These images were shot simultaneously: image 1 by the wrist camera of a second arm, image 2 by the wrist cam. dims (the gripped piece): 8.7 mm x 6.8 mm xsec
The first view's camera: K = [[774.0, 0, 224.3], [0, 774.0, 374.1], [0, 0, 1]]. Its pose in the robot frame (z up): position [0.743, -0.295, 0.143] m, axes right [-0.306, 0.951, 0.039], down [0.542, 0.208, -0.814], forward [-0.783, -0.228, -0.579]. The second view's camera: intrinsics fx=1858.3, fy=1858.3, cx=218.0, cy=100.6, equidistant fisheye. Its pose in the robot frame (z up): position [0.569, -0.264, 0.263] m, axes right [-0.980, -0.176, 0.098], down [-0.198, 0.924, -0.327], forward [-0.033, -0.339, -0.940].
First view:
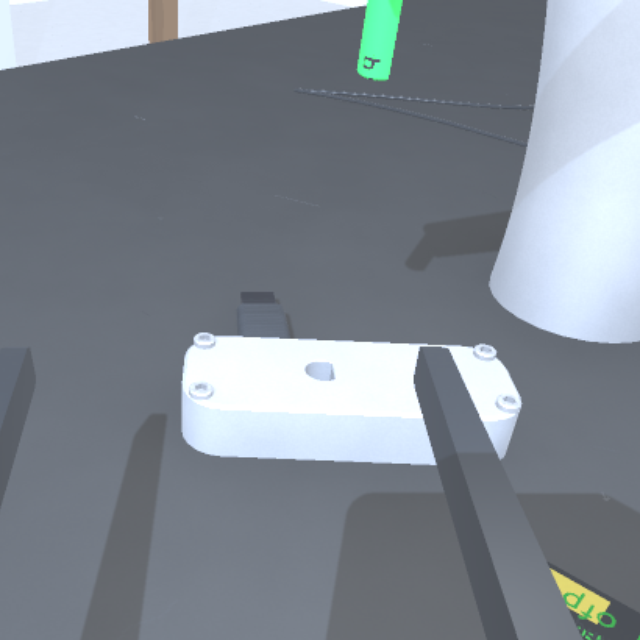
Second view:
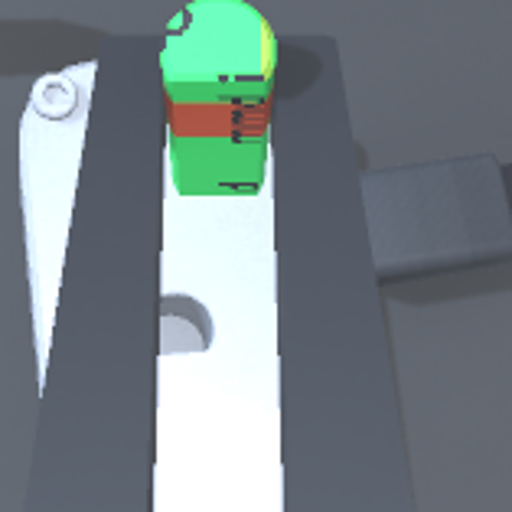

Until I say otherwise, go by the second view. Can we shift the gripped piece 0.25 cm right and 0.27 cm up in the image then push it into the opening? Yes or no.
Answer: No. Tilt the gripped piece's top 6° right, pivoting on its tip. Roll it 7° counterclockwise, as seen from its top. Then make that move, and guide it straight in.

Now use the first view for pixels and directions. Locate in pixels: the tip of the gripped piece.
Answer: [376, 74]

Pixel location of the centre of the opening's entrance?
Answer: [322, 370]

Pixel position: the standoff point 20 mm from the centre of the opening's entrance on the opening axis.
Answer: [331, 309]

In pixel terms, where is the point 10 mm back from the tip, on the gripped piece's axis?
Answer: [384, 26]

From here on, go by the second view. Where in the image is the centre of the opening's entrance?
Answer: [177, 329]

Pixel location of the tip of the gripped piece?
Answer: [218, 170]

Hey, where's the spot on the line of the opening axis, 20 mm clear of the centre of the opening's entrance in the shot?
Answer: [189, 295]

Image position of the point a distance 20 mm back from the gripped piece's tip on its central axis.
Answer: [218, 103]

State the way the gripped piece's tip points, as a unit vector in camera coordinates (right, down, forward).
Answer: [0.00, 0.31, 0.95]

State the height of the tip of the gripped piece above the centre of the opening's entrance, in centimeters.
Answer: 8.21

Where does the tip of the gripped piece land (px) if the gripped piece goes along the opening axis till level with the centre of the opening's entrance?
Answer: [158, 348]

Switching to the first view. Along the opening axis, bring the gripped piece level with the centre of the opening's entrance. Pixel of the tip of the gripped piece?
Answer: [331, 376]
